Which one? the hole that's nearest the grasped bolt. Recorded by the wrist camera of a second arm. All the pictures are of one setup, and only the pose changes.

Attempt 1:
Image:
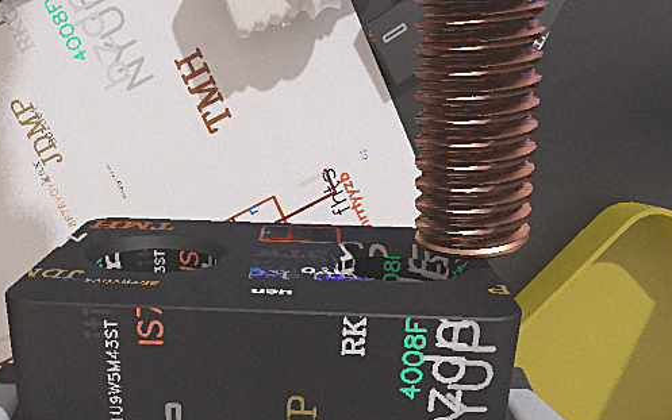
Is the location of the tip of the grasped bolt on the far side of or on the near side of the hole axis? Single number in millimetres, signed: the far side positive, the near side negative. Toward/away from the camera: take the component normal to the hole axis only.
6.4
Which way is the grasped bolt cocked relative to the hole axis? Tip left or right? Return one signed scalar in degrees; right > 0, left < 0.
5.0
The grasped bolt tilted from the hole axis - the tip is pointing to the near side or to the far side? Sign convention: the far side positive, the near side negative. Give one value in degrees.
7.8

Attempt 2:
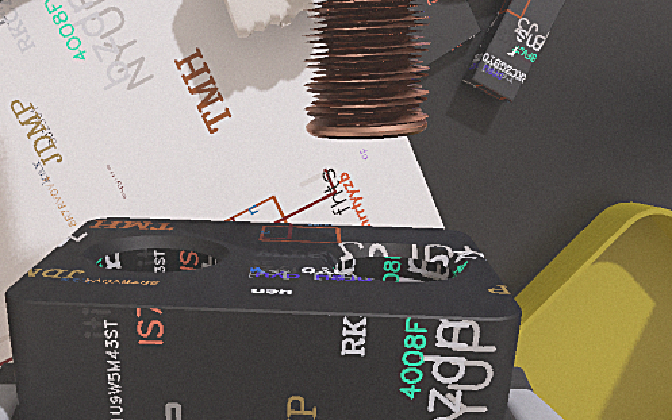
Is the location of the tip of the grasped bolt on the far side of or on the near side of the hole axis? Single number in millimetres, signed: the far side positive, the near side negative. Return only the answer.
-2.2
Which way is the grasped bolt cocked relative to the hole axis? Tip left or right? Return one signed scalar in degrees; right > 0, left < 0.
3.7
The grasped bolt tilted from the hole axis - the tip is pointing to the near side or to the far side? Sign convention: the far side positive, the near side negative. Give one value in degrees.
1.4

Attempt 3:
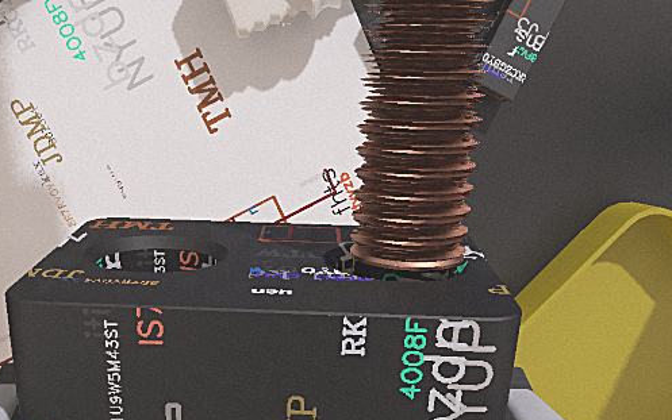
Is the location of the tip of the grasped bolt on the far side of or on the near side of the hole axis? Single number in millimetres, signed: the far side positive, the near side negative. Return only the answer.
-0.4
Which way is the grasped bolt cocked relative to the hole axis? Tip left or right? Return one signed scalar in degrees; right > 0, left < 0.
0.0
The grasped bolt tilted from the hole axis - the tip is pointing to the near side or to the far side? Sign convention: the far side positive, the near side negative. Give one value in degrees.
0.0

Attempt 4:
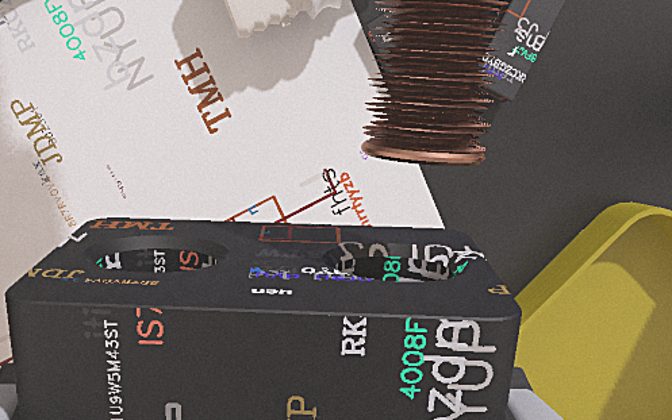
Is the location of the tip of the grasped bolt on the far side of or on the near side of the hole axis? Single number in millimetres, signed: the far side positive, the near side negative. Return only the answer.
-5.2
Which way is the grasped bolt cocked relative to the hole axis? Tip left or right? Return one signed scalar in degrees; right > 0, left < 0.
-2.3
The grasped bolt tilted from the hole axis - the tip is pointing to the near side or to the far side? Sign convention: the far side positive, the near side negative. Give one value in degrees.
-1.6

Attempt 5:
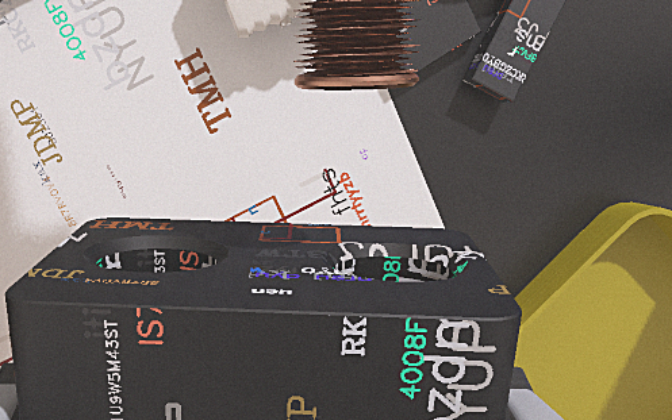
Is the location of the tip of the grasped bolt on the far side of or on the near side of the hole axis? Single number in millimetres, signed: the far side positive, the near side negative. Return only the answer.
-3.1
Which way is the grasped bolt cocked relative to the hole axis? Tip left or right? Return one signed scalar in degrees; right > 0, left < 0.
2.8
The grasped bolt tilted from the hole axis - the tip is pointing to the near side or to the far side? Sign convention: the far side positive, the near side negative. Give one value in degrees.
0.0

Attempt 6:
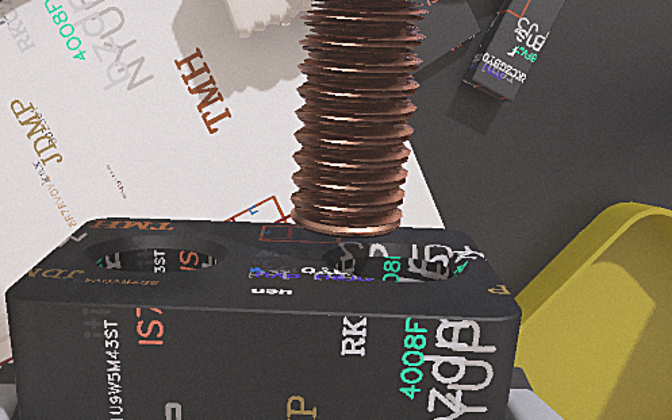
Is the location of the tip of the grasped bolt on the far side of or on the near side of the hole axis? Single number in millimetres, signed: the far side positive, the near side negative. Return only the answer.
3.2
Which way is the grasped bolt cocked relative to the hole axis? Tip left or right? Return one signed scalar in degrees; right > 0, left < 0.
-1.9
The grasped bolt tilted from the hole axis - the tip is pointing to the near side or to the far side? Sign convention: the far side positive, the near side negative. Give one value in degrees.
4.8

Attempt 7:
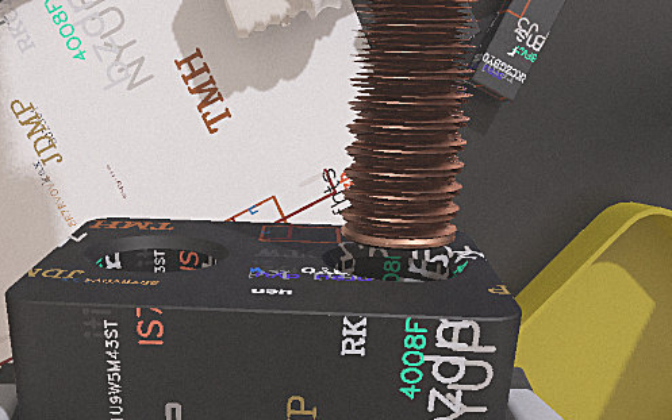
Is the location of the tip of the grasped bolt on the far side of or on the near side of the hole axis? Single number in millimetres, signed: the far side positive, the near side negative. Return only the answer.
0.0
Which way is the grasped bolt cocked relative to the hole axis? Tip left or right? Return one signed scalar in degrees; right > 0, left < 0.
0.0
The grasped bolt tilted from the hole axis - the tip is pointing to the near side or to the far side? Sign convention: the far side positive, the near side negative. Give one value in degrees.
0.0
